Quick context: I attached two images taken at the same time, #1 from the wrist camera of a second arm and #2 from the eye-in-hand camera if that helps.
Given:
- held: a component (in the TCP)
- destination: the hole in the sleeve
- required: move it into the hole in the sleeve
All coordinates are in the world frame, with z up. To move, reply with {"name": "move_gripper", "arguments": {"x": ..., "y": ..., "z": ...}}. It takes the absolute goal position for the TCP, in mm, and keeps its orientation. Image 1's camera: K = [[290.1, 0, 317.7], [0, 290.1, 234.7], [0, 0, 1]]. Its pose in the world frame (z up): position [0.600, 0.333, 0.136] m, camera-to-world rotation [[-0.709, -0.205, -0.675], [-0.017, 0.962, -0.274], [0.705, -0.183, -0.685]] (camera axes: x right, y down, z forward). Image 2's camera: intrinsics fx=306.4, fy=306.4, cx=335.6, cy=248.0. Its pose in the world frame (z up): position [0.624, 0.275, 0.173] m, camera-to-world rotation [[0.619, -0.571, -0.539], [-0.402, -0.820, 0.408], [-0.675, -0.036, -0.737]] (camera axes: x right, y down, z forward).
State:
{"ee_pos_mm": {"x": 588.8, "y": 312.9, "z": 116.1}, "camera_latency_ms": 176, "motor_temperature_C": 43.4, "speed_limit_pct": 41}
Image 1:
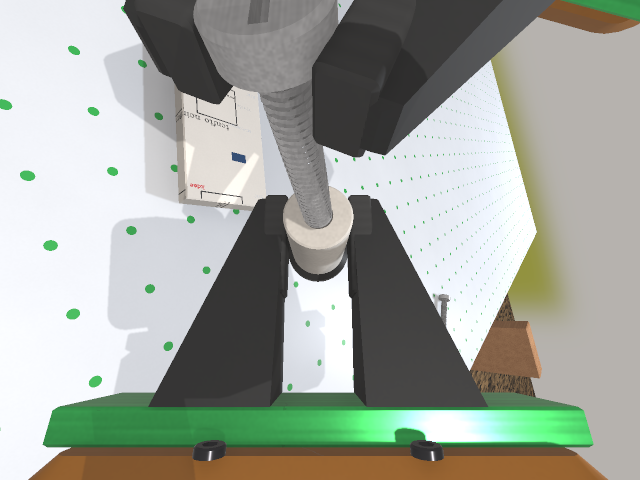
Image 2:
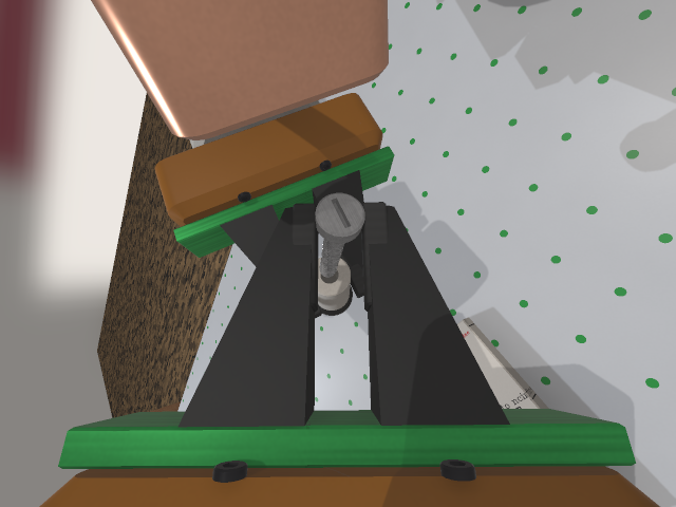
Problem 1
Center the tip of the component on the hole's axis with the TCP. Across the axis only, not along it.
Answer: {"name": "move_gripper", "arguments": {"x": 588.7, "y": 311.6, "z": 116.1}}
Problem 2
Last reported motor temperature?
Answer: 43.4 C
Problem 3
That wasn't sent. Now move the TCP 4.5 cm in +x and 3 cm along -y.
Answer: {"name": "move_gripper", "arguments": {"x": 633.8, "y": 282.9, "z": 116.1}}
